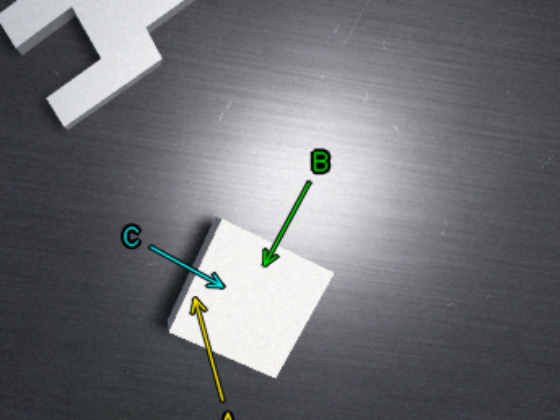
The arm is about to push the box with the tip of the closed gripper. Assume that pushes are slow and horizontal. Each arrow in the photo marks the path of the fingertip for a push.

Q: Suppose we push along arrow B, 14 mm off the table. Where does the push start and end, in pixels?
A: From [309, 182] to [264, 264]

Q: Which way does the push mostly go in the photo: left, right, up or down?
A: down

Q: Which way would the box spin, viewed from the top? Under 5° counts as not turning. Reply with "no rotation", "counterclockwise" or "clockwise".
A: no rotation
